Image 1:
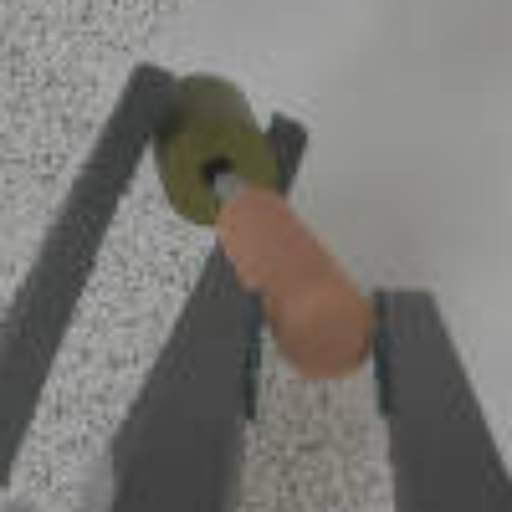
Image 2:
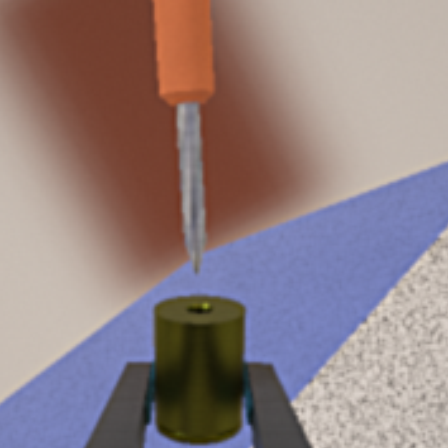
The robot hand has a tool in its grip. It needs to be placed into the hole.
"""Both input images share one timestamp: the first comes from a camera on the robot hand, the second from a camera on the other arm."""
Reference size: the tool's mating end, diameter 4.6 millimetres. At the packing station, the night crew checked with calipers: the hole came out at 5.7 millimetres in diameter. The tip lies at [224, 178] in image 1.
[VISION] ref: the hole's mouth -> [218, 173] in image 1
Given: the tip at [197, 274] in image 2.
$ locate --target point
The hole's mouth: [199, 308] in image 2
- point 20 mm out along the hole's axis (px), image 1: [233, 214]
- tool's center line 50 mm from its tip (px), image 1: [268, 244]
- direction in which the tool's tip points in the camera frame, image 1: [-0.17, -0.24, 0.96]
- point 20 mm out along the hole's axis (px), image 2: [200, 218]
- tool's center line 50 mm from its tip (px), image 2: [183, 30]
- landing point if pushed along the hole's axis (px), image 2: [197, 306]
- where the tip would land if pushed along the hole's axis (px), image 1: [218, 164]

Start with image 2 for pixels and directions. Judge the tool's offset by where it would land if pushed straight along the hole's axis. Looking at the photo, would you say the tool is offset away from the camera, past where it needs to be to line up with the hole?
Yes

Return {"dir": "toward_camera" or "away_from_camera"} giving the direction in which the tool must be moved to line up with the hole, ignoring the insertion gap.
{"dir": "toward_camera"}

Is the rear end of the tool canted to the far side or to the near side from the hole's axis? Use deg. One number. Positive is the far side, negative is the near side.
8

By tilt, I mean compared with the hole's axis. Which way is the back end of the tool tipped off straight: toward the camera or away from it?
The back end is tipped away from the camera.

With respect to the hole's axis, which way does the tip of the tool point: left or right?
right

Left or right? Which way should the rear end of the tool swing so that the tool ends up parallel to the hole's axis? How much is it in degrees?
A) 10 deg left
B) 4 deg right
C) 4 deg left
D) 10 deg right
B
